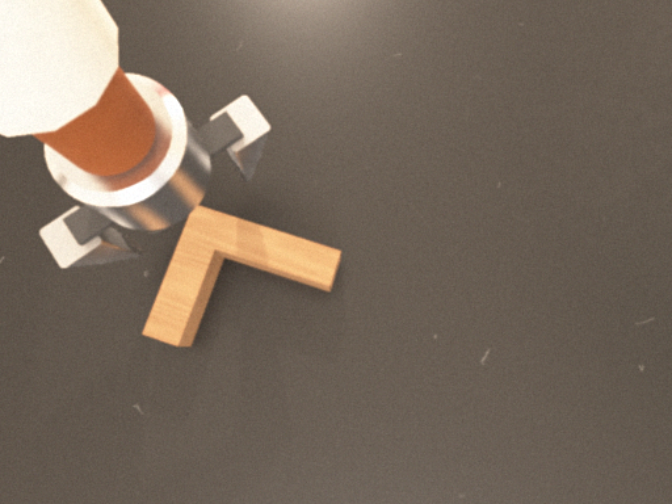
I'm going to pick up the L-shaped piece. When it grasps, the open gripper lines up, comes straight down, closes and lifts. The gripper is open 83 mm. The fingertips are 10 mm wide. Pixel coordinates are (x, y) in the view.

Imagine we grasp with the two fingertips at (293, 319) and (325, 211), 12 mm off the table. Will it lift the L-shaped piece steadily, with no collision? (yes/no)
yes
